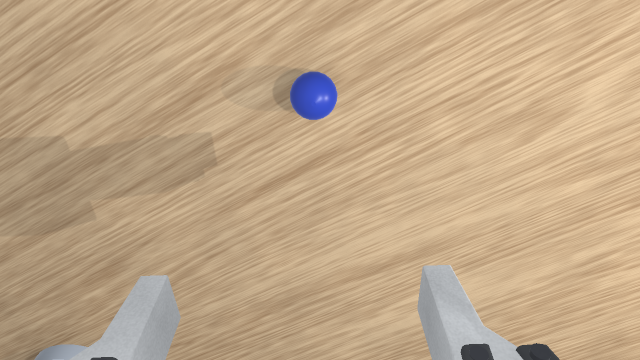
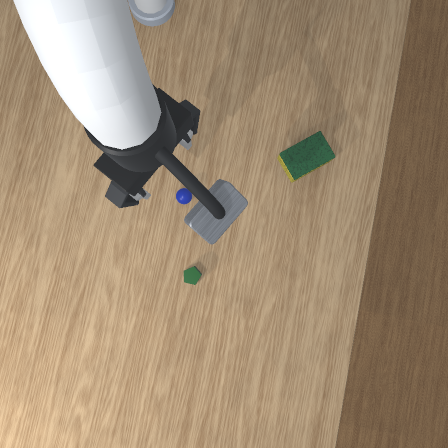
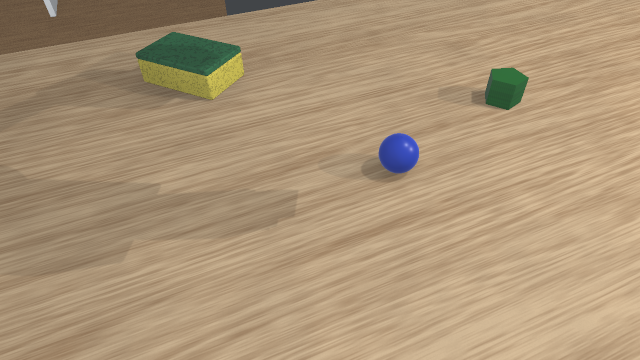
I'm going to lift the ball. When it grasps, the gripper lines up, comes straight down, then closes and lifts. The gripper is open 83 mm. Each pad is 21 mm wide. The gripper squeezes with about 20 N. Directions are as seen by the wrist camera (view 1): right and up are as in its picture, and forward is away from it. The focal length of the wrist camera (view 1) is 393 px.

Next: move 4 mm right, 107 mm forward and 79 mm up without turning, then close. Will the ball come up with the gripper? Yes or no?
No

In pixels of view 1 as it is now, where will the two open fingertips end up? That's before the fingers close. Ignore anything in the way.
(246, 115) and (382, 110)

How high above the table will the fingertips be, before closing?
35 mm

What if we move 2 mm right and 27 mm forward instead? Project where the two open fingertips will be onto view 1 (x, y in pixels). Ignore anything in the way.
(204, 277) and (407, 270)

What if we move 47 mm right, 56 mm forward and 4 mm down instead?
(315, 272) and (487, 265)

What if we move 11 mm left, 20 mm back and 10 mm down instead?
(112, 353) and (400, 343)

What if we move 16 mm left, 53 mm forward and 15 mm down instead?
(181, 294) and (356, 288)
